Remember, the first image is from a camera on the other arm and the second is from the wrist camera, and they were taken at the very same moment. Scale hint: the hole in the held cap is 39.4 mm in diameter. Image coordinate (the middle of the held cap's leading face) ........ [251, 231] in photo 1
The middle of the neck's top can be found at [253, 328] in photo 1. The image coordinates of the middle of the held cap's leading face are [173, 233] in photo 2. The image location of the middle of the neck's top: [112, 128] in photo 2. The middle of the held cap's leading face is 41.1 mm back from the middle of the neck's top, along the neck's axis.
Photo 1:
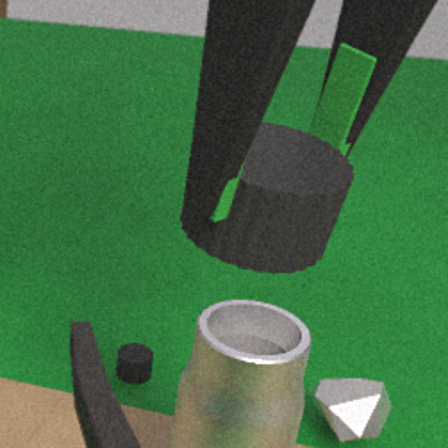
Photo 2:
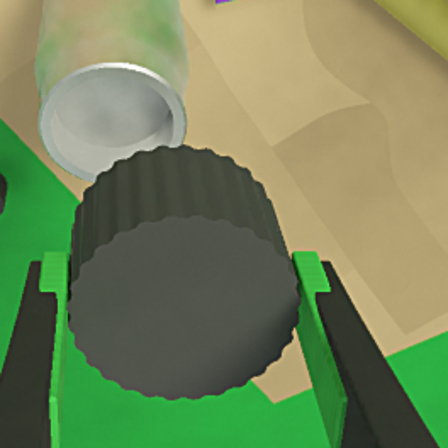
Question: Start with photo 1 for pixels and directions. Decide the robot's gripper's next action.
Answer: Swing the held cap's back end 6.2° left and 4.5° to the far side, pivoting on its leading end. Move the held cap 6.6 mm right and 11.2 mm to the far side. Then slide it straight on.
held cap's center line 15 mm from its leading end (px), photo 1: [265, 188]
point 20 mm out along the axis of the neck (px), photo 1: [264, 277]
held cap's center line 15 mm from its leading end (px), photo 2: [179, 277]
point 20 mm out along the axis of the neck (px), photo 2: [113, 176]
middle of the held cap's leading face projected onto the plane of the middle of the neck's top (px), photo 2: [162, 124]
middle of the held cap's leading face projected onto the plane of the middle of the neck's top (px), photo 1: [230, 342]
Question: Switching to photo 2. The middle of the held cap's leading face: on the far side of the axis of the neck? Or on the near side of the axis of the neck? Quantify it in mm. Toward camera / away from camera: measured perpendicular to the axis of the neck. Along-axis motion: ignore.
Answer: 0.3 mm to the near side
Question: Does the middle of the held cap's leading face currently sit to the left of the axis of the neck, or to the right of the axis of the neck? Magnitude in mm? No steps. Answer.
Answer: 13.0 mm right
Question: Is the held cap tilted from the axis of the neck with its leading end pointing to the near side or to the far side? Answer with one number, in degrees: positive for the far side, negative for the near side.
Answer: +7.6
